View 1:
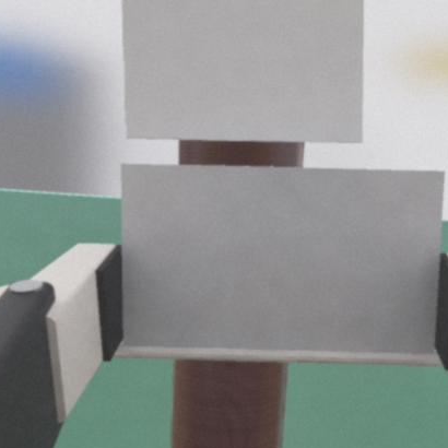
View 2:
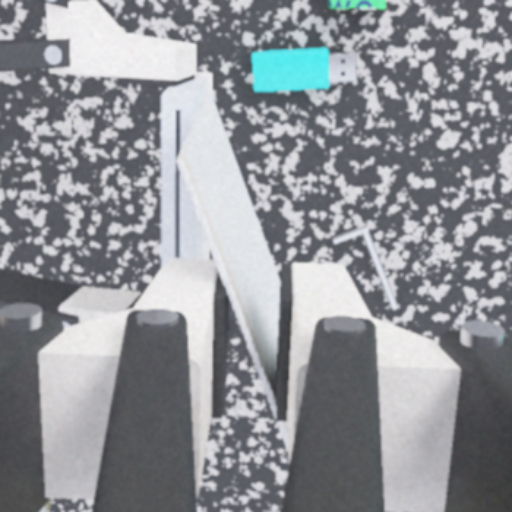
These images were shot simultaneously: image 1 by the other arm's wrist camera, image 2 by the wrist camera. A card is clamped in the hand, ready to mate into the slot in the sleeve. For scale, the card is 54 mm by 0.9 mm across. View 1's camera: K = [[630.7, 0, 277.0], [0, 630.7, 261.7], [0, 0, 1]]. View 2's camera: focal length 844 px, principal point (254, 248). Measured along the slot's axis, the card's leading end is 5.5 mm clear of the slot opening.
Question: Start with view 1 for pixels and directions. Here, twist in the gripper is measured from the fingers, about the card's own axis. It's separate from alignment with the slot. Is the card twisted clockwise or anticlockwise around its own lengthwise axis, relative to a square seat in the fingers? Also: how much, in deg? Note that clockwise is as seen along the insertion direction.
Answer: 22° anticlockwise

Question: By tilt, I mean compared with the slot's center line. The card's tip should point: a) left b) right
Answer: a

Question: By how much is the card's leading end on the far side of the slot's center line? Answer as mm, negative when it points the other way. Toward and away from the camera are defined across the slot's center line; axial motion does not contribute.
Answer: 17.5

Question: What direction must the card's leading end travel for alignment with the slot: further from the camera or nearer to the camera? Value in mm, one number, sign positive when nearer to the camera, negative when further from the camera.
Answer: 17.5

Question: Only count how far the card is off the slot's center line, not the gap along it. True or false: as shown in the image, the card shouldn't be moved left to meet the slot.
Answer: True

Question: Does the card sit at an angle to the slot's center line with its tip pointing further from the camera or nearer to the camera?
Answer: nearer

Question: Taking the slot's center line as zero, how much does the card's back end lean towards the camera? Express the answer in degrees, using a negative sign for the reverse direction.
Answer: -2

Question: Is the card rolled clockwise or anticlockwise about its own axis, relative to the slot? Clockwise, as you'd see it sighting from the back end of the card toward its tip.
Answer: anticlockwise
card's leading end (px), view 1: (251, 141)
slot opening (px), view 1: (282, 167)
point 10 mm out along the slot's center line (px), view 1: (283, 114)
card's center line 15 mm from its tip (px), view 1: (251, 70)
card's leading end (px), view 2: (249, 203)
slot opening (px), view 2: (177, 222)
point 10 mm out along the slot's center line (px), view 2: (172, 235)
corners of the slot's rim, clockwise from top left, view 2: (175, 114), (180, 114), (179, 323), (174, 323)
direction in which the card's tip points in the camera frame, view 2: [-0.01, -0.28, 0.96]
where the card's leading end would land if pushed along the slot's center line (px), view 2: (249, 197)
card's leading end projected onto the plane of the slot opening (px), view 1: (251, 166)
